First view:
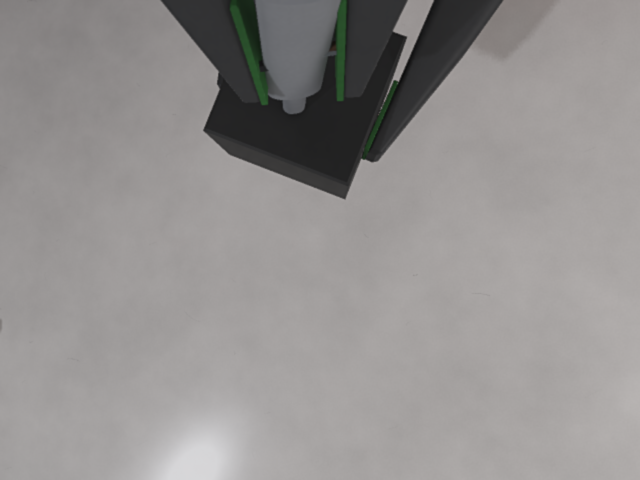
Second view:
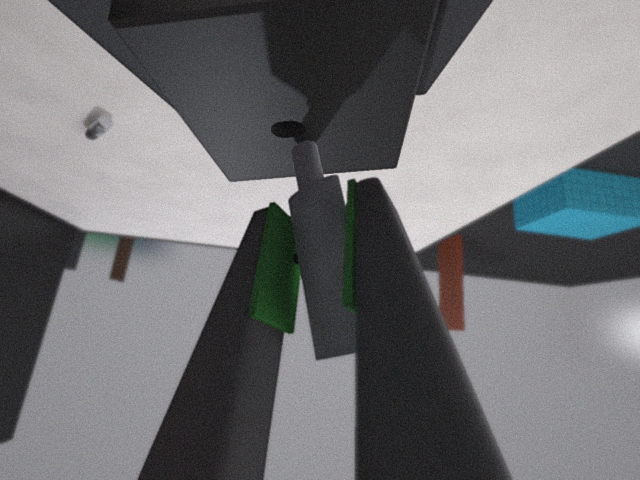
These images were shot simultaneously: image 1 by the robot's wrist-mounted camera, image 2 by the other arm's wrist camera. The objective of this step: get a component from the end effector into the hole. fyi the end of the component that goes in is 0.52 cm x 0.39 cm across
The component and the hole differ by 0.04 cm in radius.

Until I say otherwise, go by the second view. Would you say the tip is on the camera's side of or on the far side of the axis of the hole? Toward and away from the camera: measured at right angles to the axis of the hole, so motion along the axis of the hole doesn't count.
Far side
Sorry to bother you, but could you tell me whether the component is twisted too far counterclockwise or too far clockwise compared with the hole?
Counterclockwise
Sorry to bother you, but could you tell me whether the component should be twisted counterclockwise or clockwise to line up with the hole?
Clockwise
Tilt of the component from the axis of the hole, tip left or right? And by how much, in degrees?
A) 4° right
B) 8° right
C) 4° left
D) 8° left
D
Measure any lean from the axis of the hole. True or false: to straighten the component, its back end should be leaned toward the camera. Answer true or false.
false
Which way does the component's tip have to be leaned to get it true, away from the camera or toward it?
Toward
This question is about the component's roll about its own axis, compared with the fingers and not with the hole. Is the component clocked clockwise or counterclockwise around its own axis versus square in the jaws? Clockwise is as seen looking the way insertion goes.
Counterclockwise
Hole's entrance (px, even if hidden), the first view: (292, 87)
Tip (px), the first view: (293, 105)
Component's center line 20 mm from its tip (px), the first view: (296, 59)
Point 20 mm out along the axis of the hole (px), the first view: (278, 31)
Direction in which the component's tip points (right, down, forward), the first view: [-0.11, -0.01, 0.99]
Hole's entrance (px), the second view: (287, 129)
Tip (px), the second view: (303, 148)
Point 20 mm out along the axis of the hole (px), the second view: (289, 239)
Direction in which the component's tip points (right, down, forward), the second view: [-0.19, -0.93, 0.33]
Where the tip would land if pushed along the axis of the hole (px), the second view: (303, 143)
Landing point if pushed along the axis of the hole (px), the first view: (294, 107)
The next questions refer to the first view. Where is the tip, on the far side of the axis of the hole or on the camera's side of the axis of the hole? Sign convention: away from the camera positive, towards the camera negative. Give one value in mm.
-5
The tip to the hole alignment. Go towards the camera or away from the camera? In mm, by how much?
5 mm away
